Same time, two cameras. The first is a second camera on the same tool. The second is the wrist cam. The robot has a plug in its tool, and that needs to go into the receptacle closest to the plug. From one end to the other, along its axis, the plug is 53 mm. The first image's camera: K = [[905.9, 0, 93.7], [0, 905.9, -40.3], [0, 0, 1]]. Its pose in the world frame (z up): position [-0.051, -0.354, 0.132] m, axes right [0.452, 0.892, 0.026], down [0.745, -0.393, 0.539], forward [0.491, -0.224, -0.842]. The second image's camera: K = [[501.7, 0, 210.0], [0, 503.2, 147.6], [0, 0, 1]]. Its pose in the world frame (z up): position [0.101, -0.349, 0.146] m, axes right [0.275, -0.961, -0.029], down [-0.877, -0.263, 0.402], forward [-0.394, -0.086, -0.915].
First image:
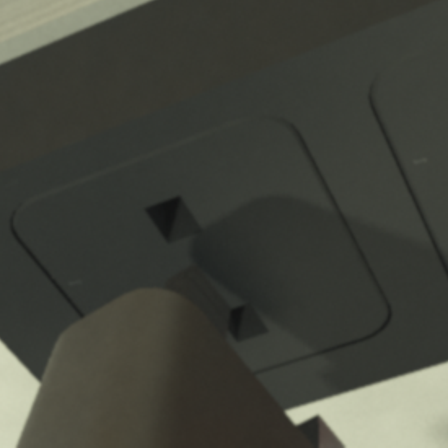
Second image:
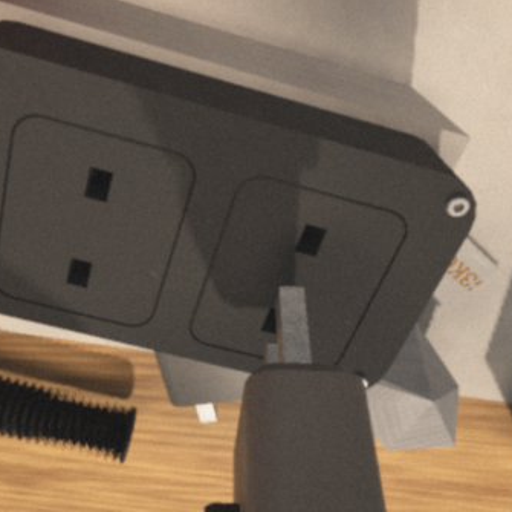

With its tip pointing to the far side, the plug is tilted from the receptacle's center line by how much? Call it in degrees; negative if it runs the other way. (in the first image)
19

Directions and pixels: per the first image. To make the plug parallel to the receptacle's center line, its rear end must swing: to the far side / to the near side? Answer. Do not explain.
far side

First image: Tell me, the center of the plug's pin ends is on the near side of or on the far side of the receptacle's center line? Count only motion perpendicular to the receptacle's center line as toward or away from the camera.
near side

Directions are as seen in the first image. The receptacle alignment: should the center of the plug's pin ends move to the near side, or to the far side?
far side

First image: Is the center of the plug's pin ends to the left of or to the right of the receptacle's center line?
right

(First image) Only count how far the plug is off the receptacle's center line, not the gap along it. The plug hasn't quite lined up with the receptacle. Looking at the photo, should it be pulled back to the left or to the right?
It should be pulled back to the left.

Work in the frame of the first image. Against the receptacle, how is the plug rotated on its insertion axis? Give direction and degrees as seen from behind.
Anticlockwise 15°

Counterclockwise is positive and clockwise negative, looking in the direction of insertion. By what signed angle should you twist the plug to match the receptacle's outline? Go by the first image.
-15°

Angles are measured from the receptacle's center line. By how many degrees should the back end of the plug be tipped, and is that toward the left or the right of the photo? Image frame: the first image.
11°, toward the right.

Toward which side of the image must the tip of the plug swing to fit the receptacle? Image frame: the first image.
Left
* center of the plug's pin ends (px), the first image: (260, 365)
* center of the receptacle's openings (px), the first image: (210, 274)
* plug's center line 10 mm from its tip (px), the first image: (255, 434)
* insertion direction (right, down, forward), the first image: [-0.03, -0.54, 0.84]
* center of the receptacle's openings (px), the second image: (292, 282)
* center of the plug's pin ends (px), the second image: (281, 322)
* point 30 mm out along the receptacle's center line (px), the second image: (315, 407)
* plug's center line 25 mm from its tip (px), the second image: (292, 481)
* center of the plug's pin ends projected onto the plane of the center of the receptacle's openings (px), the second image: (275, 277)
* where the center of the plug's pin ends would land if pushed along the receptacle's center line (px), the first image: (240, 265)

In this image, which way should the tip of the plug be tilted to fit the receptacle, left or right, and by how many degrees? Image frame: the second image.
Left, 5 degrees

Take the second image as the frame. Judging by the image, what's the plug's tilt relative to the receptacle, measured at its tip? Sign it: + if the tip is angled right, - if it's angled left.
5°
